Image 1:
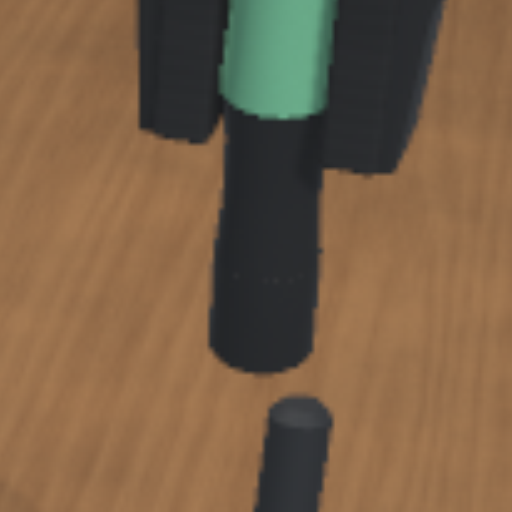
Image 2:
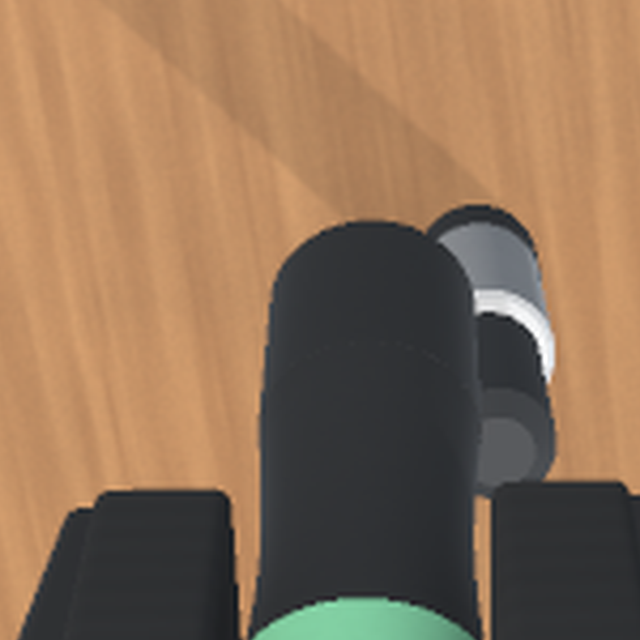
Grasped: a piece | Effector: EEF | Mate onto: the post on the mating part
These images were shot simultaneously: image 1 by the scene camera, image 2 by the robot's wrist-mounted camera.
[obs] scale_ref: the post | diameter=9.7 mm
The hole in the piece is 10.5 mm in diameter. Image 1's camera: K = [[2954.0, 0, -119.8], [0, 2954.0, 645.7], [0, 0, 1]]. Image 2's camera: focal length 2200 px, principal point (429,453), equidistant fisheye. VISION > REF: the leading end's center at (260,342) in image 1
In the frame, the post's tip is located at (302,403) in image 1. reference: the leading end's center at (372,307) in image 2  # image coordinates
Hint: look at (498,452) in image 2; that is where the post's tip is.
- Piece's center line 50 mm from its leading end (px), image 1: (281,62)
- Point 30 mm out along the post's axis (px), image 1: (330,213)
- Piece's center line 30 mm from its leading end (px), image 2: (367,542)
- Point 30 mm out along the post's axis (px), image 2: (516,603)
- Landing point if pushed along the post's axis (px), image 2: (372,298)
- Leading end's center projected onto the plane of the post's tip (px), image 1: (258,357)

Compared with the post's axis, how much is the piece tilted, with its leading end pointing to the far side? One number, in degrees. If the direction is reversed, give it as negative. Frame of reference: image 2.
-15

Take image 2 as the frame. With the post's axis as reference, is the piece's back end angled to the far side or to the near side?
Far side

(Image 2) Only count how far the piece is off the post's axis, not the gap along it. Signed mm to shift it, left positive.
-9.6 mm

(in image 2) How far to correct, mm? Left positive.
-9.6 mm

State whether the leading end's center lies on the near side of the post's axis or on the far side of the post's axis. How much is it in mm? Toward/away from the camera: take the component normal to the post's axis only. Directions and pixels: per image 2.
Near side, 13.4 mm

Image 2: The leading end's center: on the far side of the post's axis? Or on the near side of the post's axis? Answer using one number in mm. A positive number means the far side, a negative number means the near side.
-13.4
